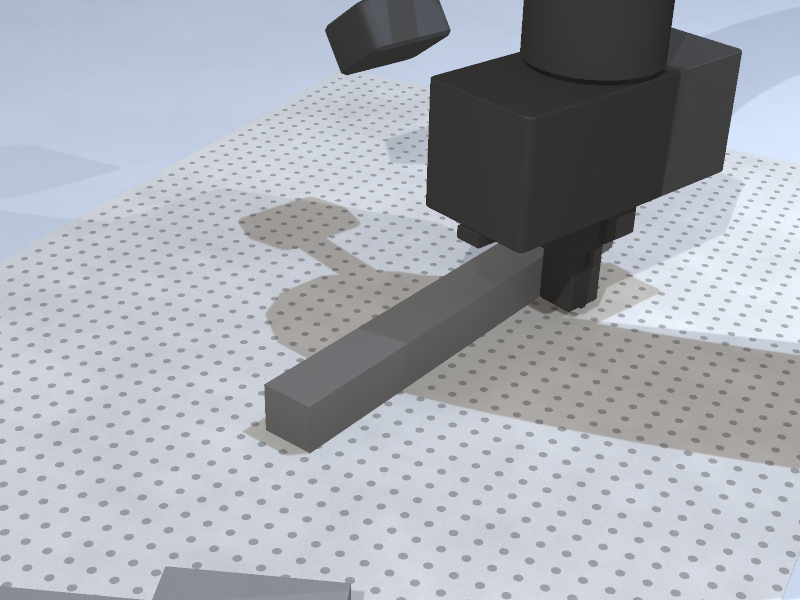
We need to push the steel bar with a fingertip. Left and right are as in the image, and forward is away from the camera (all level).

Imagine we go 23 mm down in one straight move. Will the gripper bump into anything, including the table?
Yes.
